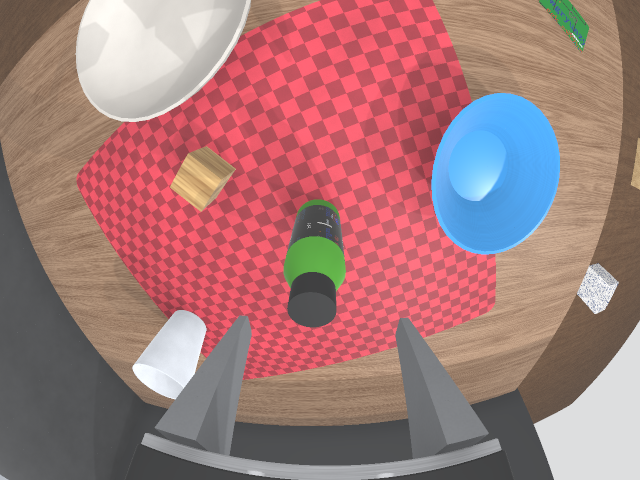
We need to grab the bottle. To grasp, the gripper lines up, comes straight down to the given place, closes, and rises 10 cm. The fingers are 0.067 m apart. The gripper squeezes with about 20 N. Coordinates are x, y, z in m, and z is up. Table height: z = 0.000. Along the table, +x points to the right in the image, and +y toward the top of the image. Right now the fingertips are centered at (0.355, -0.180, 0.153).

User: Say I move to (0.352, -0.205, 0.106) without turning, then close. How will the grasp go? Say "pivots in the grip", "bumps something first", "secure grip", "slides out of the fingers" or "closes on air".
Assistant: secure grip
